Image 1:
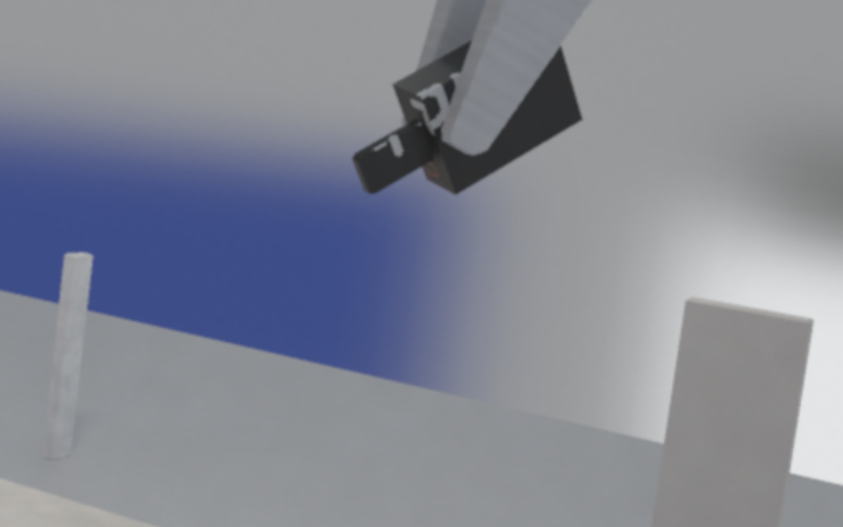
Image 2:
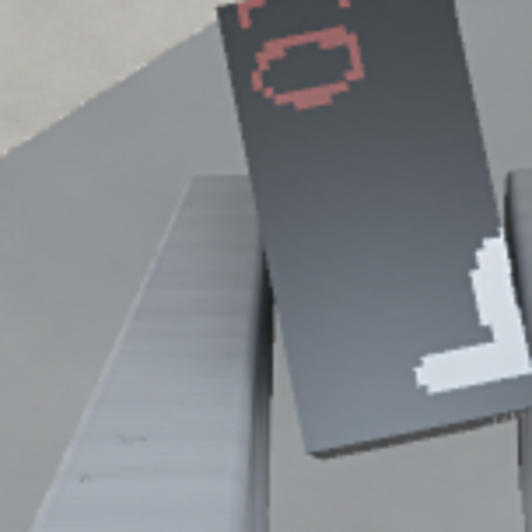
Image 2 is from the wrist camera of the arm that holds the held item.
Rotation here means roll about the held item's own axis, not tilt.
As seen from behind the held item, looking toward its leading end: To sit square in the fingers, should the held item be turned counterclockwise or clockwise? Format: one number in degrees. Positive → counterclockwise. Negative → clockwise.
-10

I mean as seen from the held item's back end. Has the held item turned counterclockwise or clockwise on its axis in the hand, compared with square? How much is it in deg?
counterclockwise, 10 degrees

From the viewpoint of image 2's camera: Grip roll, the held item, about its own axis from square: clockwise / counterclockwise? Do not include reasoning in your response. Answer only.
counterclockwise
